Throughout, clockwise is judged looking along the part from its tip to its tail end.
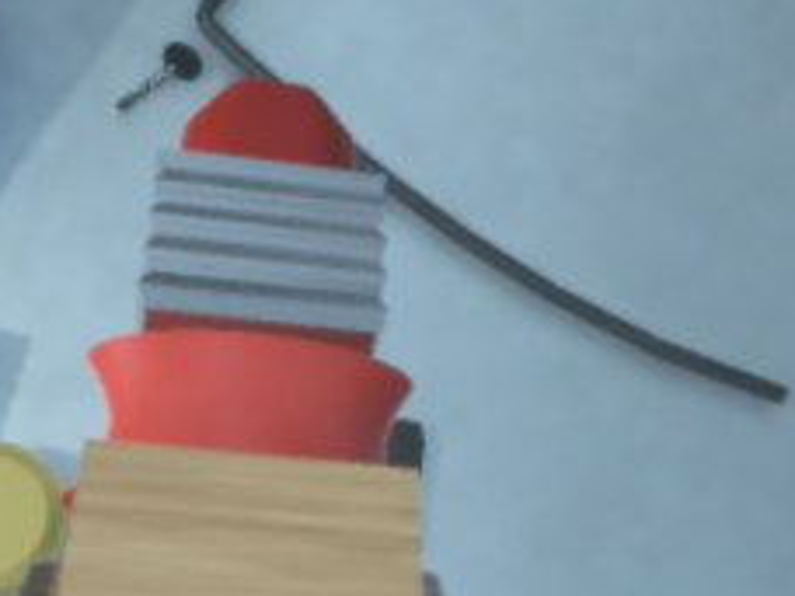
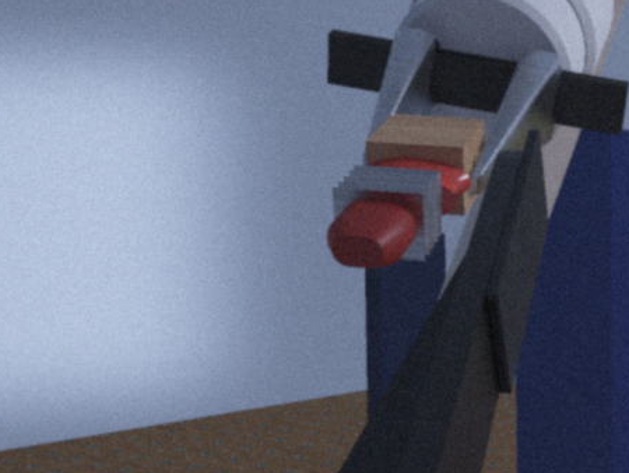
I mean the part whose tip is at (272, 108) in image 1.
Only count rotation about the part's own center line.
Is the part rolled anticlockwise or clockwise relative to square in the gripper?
Anticlockwise

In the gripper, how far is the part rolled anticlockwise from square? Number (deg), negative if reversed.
+7
